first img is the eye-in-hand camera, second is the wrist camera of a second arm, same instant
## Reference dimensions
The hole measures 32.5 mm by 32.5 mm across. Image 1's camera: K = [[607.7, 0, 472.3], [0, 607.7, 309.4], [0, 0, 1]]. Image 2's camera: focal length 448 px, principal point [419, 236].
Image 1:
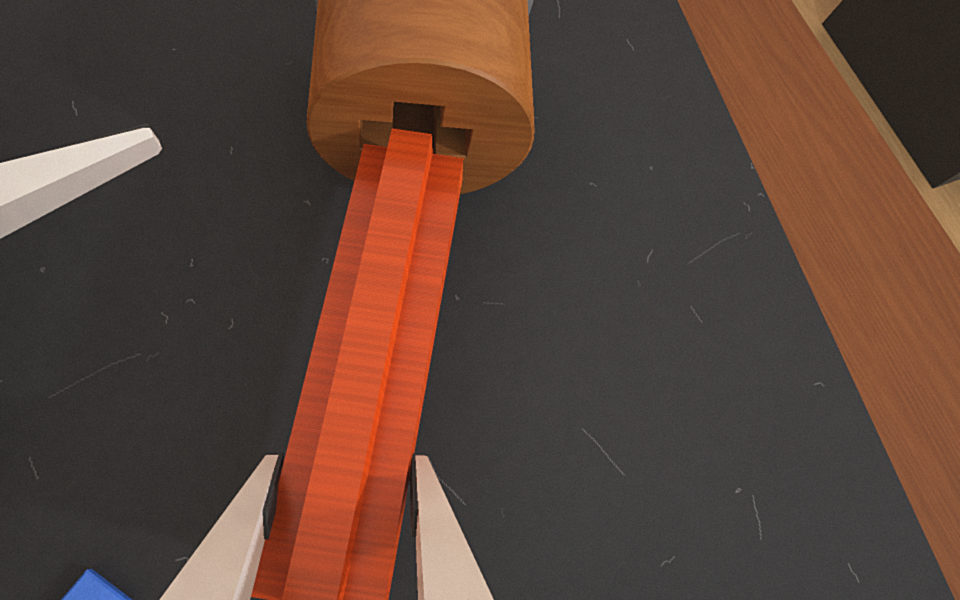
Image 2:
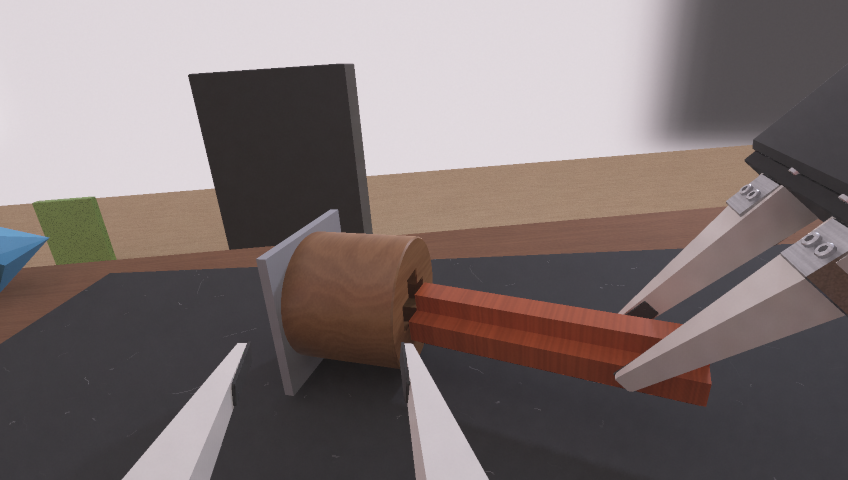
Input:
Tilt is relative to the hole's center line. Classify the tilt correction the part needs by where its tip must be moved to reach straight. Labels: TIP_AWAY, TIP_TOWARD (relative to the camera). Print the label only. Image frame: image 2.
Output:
TIP_TOWARD
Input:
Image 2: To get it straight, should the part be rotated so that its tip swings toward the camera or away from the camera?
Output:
Toward the camera
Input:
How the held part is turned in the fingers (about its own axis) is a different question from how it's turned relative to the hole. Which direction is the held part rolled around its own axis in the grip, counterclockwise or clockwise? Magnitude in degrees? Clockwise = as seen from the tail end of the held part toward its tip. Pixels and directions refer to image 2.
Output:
Counterclockwise, 6 degrees
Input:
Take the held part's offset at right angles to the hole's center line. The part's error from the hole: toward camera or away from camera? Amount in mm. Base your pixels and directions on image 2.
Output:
Away from camera, 3.0 mm.
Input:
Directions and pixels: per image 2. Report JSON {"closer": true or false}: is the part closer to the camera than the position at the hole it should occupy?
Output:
{"closer": false}
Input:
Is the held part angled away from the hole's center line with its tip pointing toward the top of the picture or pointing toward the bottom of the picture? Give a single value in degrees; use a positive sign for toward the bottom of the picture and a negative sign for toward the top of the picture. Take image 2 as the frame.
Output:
-5
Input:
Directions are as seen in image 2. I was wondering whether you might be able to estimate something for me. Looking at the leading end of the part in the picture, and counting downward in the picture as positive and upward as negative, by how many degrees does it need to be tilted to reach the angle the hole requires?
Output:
+5°
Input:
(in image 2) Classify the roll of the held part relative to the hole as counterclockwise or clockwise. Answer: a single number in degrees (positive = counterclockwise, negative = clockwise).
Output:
6
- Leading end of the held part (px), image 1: [414, 162]
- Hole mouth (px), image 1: [415, 139]
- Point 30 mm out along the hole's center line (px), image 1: [413, 229]
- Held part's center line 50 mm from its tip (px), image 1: [382, 313]
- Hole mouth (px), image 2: [414, 303]
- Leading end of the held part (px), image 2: [423, 312]
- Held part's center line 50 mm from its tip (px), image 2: [519, 331]
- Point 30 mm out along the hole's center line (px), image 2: [472, 308]
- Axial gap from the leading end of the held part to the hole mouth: 4.3 mm
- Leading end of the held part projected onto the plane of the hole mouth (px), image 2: [414, 312]
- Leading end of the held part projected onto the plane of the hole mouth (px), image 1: [414, 150]
